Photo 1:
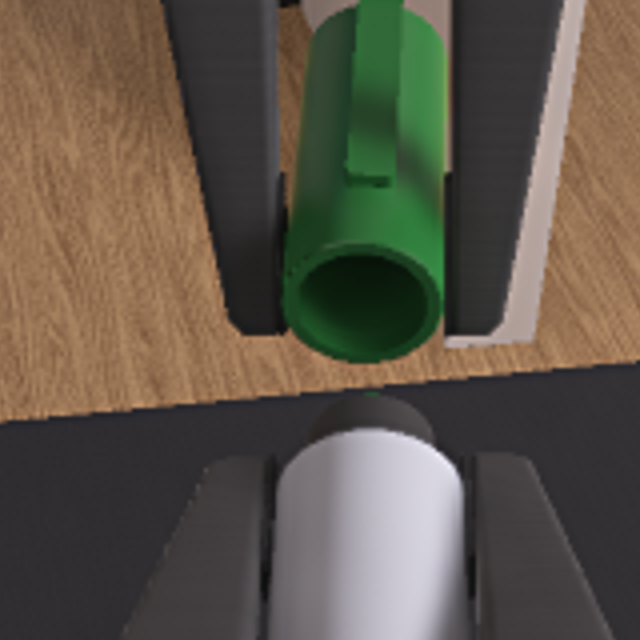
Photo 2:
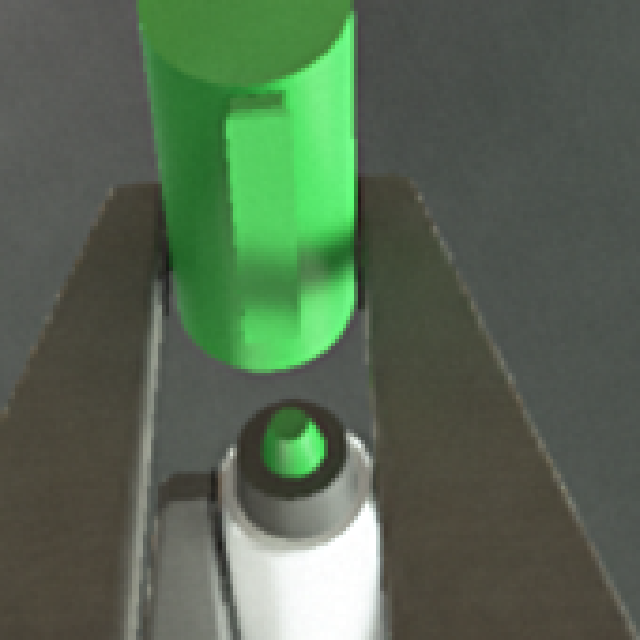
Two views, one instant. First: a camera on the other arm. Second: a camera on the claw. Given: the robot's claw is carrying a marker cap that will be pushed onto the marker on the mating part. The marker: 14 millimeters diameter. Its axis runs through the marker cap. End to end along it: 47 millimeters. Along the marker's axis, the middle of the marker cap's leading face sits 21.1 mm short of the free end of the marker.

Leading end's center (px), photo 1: [362, 305]
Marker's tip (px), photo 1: [371, 409]
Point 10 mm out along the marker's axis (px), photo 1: [372, 347]
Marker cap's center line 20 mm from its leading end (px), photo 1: [368, 194]
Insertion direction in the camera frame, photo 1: [0.01, 0.60, -0.80]
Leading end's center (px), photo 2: [265, 293]
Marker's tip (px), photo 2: [289, 424]
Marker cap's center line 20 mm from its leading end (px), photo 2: [257, 182]
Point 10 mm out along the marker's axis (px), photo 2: [284, 375]
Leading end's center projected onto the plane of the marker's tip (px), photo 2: [278, 402]
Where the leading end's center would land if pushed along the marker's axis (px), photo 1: [359, 431]

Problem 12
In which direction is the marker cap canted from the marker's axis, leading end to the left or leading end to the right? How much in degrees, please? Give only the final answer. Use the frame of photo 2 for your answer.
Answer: 1.4° left

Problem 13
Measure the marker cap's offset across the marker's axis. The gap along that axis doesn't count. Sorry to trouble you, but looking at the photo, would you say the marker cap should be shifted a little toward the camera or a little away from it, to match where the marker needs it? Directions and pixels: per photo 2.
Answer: toward

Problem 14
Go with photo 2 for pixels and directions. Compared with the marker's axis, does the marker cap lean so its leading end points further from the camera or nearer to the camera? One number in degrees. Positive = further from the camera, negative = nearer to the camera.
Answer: 3.1

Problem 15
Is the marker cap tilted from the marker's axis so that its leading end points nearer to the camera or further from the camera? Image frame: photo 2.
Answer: Further

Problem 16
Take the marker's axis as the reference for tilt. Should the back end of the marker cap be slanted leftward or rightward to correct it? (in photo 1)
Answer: It should be slanted leftward.

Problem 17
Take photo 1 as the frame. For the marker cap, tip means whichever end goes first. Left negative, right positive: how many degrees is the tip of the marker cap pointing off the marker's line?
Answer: -1.6°

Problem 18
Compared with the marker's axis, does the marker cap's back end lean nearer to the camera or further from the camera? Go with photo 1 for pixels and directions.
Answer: Nearer

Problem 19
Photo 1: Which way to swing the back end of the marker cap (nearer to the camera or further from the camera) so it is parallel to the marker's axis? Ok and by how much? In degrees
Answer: 3.1° further
